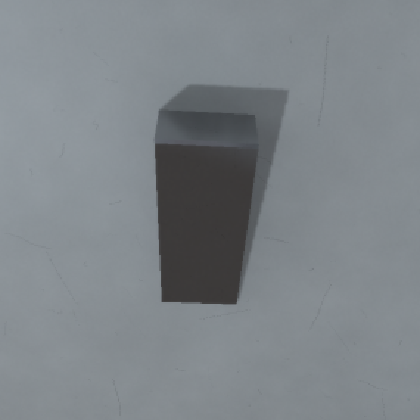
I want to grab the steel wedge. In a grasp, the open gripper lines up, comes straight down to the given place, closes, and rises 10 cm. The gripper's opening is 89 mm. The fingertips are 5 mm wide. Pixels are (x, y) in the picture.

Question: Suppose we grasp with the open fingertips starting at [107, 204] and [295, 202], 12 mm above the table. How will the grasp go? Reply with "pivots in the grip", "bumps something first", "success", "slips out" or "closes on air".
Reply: success
